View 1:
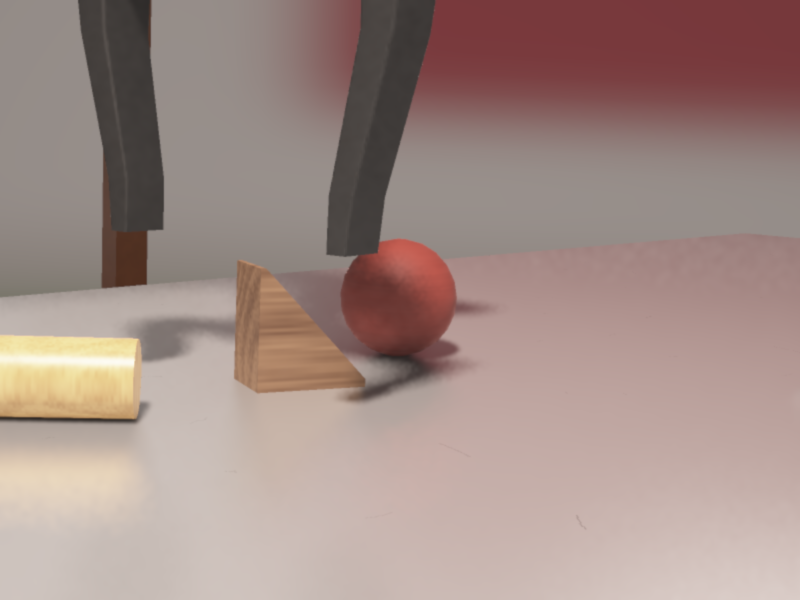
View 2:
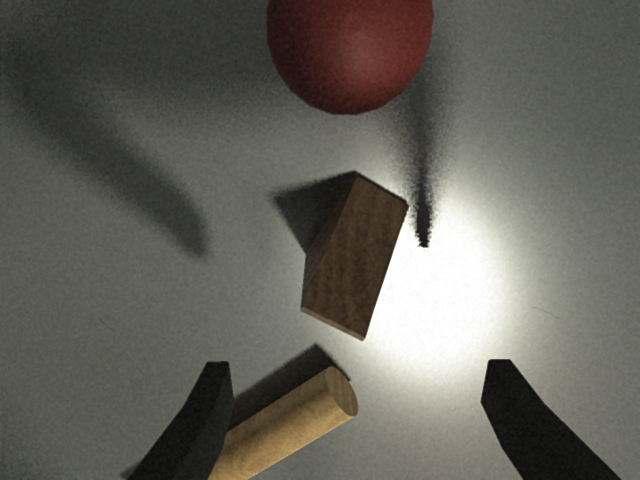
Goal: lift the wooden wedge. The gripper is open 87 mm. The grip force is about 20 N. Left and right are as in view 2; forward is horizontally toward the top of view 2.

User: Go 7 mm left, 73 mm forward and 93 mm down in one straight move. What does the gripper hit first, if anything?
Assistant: The table
